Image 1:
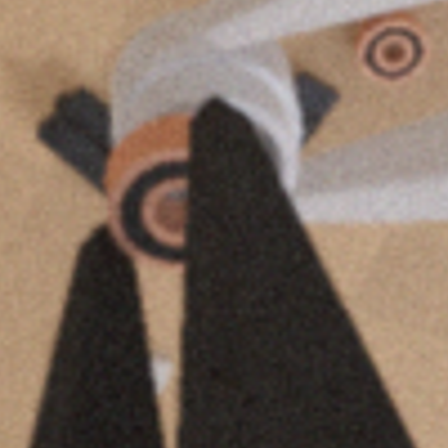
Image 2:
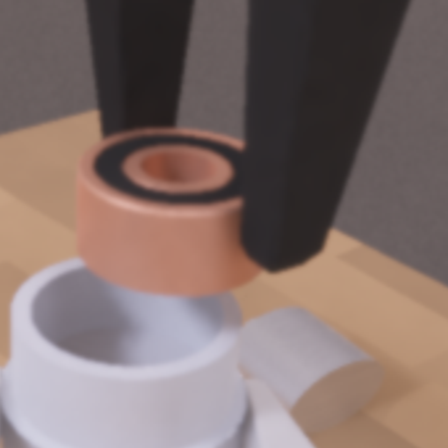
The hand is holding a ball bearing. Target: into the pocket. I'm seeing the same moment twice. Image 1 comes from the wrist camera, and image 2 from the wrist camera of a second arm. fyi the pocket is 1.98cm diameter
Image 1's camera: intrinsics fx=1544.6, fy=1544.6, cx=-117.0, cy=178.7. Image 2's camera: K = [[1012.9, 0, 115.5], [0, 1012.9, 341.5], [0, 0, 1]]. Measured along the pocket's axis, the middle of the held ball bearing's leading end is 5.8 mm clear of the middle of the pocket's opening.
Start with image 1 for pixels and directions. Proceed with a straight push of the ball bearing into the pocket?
No. Shift the ball bearing 4 mm to the right and 3 mm further from the camera. Then slide it straight in.
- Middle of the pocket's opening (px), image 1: [211, 171]
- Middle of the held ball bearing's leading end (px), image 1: [179, 177]
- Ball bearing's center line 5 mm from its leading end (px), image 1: [181, 197]
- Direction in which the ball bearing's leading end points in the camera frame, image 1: [0.11, -0.53, 0.84]
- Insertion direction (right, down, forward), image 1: [0.11, -0.53, 0.84]
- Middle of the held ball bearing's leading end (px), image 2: [172, 246]
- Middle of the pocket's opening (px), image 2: [127, 310]
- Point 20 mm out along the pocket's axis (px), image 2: [135, 123]
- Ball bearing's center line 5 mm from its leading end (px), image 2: [175, 201]
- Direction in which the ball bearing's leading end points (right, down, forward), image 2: [-0.03, 0.83, 0.56]
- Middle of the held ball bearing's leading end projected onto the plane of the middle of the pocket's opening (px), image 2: [168, 294]
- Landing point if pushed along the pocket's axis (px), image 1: [177, 154]
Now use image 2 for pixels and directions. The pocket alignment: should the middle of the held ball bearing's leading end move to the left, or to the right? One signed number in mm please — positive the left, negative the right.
4
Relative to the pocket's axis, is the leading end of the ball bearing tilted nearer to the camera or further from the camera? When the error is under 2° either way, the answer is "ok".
ok
